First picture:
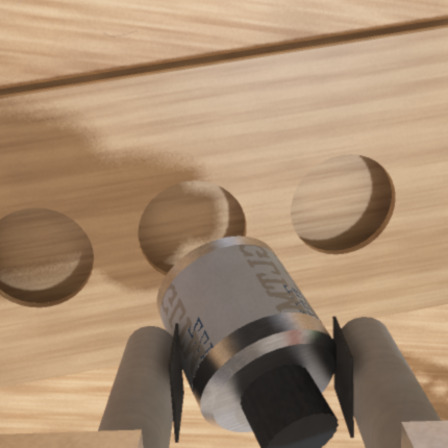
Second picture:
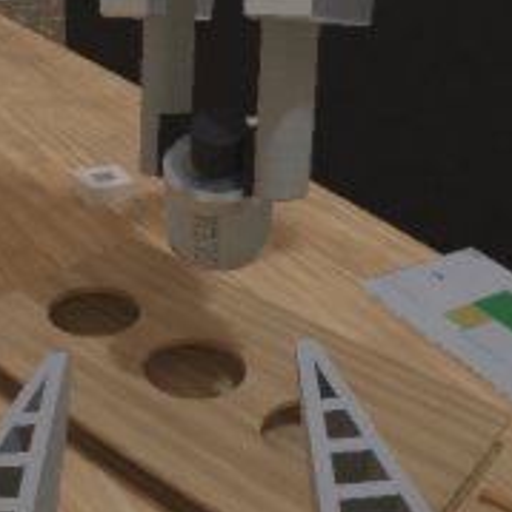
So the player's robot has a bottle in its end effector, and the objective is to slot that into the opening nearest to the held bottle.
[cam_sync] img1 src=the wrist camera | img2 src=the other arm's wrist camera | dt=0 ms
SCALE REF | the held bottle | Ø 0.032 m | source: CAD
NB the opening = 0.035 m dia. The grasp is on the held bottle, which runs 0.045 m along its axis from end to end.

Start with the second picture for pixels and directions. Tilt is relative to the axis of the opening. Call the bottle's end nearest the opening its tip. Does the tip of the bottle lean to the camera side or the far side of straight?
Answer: It leans to the far side, by 20°.

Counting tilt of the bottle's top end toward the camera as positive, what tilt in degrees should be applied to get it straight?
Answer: -20°

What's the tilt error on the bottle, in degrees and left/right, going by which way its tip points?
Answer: 2° right

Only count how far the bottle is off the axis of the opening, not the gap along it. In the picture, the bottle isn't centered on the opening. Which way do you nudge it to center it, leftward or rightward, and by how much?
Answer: Leftward, 5.3 mm

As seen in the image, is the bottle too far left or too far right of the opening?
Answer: Too far right

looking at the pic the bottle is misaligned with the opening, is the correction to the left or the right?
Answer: to the left

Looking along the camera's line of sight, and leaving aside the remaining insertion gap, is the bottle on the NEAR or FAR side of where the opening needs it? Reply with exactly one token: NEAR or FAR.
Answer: FAR
